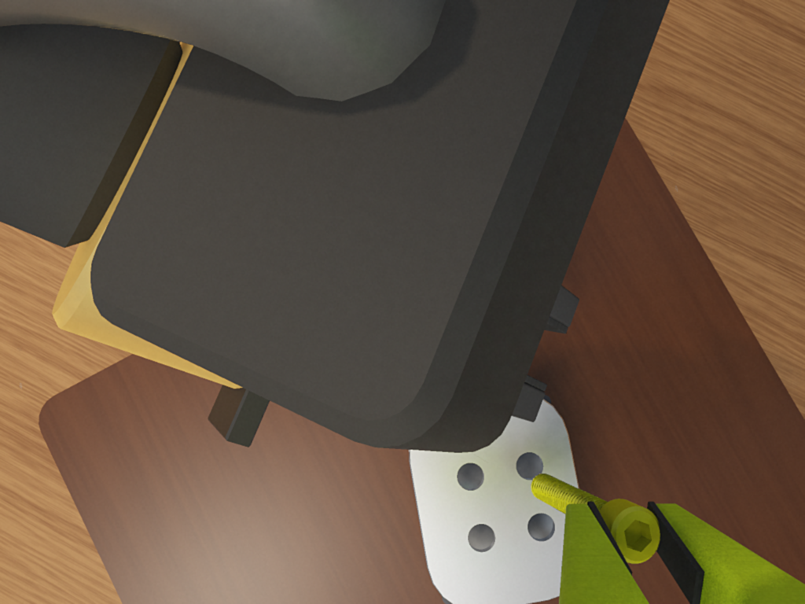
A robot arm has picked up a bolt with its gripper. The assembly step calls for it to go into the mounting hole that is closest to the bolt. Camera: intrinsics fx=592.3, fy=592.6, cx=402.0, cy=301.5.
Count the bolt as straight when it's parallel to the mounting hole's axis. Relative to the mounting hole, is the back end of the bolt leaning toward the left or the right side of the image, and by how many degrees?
Toward the right side, 12 degrees

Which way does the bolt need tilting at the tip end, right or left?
Right

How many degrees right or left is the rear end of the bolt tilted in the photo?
12° right.

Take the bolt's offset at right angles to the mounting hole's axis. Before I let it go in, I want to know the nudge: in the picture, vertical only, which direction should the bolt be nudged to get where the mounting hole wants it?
Up

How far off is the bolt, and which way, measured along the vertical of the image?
2.3 mm toward the bottom
